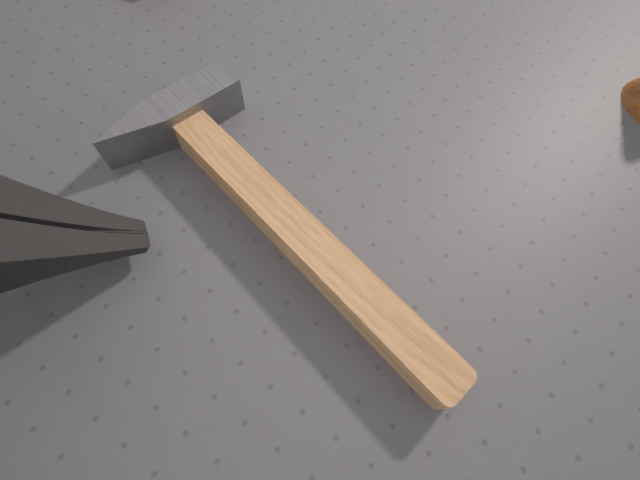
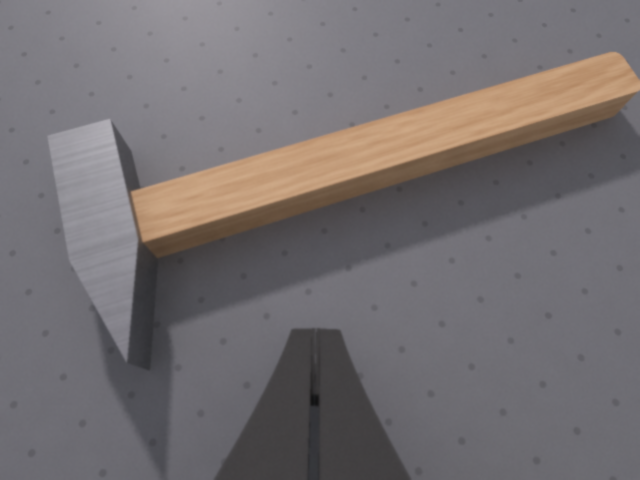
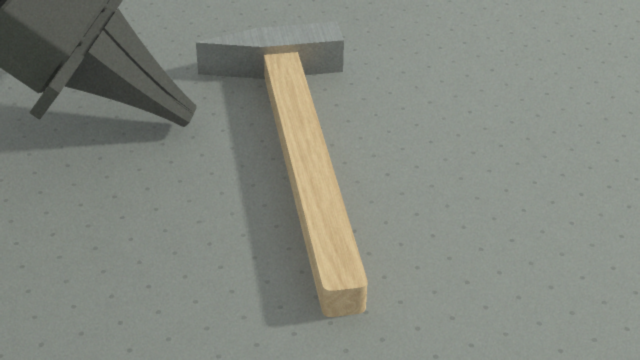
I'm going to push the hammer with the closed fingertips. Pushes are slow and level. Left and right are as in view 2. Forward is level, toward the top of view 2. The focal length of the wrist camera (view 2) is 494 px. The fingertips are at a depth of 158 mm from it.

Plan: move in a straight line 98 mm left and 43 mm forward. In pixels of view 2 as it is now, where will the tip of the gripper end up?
(33, 209)

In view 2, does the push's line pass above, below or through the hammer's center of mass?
Below it

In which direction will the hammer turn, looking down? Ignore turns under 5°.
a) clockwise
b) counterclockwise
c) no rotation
a

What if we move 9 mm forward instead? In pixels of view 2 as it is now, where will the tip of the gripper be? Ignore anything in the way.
(315, 306)

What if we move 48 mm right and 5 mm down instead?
(461, 335)

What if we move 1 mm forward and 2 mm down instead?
(315, 330)
